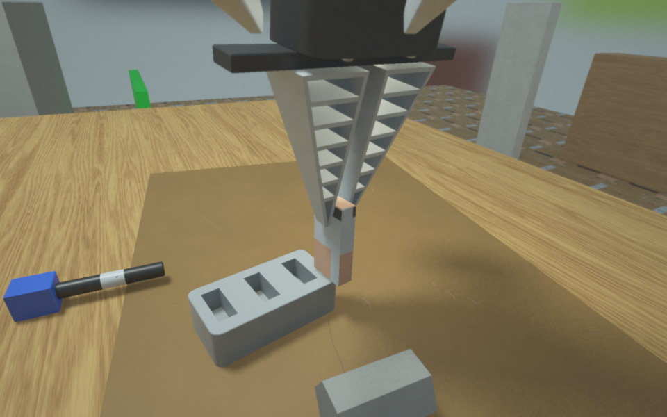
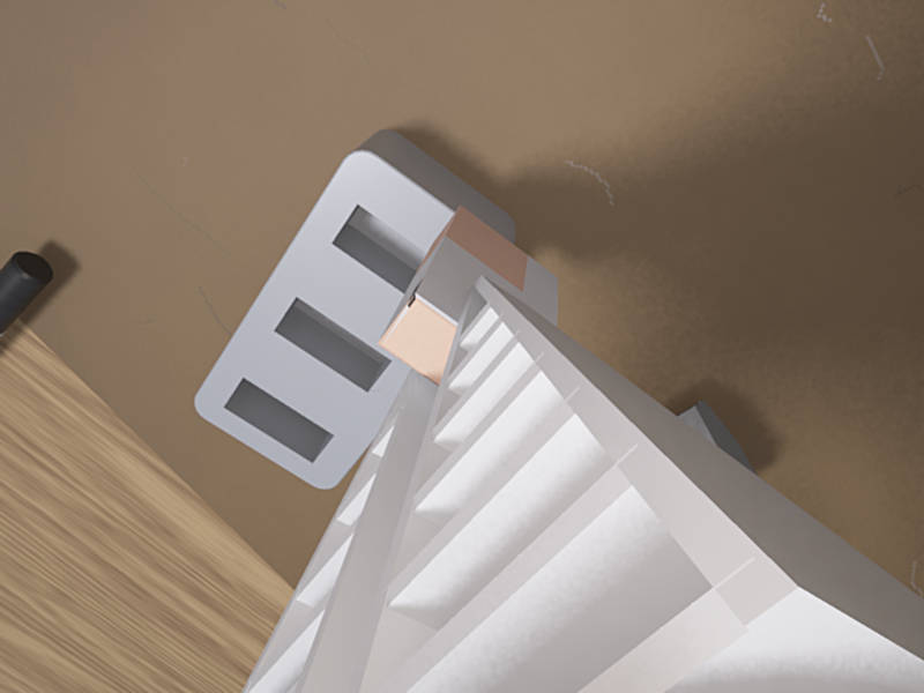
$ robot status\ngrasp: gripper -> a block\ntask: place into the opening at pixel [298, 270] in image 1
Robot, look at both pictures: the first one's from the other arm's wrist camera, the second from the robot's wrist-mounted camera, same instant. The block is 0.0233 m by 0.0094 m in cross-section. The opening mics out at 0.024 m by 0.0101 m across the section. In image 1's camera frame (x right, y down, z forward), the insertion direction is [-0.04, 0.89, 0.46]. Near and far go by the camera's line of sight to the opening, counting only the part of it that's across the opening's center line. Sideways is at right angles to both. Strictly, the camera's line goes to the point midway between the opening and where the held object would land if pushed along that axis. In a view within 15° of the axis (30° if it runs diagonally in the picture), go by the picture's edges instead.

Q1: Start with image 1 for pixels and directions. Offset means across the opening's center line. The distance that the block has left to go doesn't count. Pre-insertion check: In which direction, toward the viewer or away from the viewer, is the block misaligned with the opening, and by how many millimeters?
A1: Toward the viewer, 5.2 mm
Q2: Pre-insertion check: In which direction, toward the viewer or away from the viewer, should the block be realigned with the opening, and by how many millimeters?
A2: Away from the viewer, 5.2 mm
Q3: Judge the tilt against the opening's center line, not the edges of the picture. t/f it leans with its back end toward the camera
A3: false
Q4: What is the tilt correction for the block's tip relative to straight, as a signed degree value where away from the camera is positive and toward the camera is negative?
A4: +2°
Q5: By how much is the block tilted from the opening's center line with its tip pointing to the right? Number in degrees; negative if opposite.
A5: 0
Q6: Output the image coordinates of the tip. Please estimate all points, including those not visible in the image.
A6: [332, 274]
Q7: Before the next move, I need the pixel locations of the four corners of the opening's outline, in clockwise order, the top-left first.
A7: [280, 263], [294, 258], [317, 277], [302, 284]
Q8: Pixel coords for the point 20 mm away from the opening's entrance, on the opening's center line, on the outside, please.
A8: [298, 241]
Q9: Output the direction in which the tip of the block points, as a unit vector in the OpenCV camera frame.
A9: [-0.03, 0.90, 0.44]
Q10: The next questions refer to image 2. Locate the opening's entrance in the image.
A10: [394, 259]
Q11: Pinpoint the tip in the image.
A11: [495, 259]
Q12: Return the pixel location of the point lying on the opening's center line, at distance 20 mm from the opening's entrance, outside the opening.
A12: [372, 298]
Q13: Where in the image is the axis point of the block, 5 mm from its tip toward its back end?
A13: [493, 268]
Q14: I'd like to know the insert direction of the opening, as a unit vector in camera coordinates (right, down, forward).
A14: [0.11, -0.45, 0.89]
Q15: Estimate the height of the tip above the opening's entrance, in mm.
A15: 1.5 mm
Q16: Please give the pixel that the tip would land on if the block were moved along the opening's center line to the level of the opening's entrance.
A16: [496, 257]
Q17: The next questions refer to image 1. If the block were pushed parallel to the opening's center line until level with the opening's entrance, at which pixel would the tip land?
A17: [332, 276]
